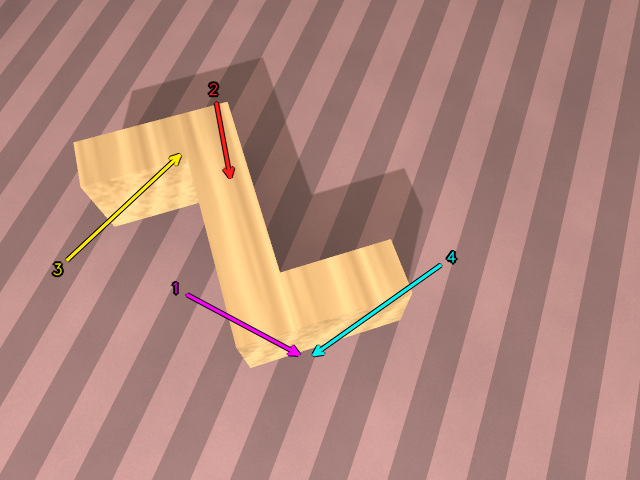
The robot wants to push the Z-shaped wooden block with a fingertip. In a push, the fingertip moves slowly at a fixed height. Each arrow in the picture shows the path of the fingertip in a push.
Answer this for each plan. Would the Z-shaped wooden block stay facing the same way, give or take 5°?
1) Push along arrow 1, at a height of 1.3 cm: No
